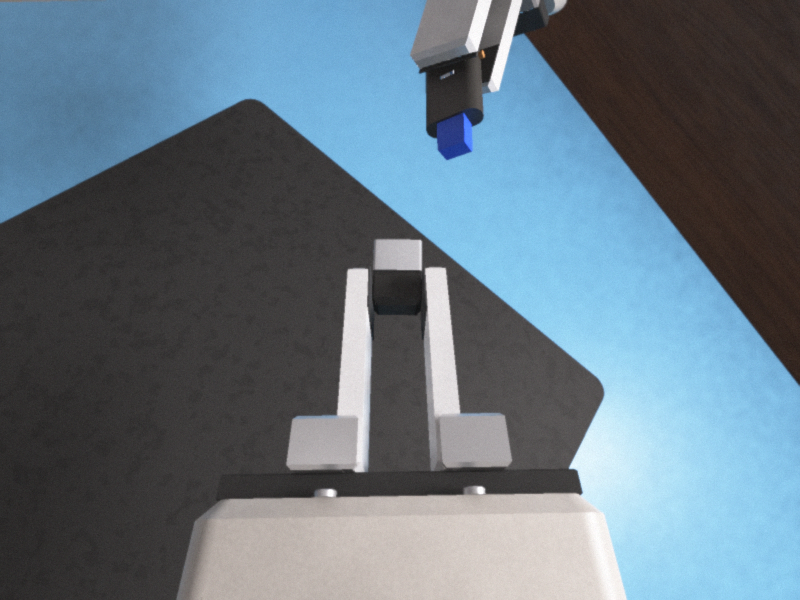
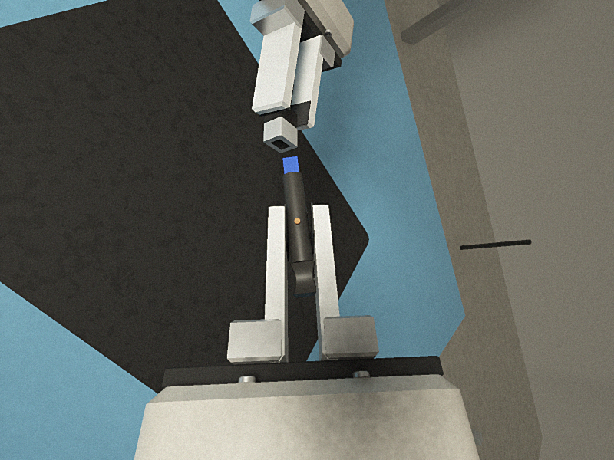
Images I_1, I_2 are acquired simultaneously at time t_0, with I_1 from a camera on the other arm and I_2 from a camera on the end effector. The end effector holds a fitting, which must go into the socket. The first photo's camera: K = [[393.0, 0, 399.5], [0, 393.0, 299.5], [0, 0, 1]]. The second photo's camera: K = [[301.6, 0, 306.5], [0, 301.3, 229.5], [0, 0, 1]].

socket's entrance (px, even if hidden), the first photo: (397, 249)
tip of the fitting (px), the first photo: (455, 151)
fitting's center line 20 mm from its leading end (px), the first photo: (453, 102)
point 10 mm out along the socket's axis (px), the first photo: (398, 226)
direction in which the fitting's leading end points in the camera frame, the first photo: [-0.01, 0.97, -0.26]
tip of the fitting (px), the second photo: (290, 162)
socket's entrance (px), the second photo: (280, 144)
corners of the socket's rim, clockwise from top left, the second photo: (270, 142), (279, 138), (290, 146), (281, 149)
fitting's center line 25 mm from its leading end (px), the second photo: (296, 210)
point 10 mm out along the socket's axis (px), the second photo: (280, 159)
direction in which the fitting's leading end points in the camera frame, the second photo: [-0.12, -0.94, 0.31]
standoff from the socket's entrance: 25.7 mm
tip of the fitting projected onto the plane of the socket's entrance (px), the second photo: (291, 115)
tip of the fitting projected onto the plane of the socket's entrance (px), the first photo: (458, 214)
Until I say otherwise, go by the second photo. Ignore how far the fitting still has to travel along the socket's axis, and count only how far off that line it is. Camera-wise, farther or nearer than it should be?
Nearer
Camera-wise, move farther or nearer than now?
Farther
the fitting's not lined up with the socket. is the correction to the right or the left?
to the left
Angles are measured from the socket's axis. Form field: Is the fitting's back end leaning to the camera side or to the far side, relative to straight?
The back end leans 5° to the camera side.
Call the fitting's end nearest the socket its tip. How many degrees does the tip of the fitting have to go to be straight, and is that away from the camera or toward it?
5°, toward the camera
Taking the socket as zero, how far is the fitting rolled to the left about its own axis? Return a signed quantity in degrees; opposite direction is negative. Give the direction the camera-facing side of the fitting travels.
-32
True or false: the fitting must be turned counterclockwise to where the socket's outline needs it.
True
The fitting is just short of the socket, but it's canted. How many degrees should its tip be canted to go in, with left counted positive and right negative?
-6°
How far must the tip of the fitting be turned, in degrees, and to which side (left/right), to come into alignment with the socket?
6 degrees, right
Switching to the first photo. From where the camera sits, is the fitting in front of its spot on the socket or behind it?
in front
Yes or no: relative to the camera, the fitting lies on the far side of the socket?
No
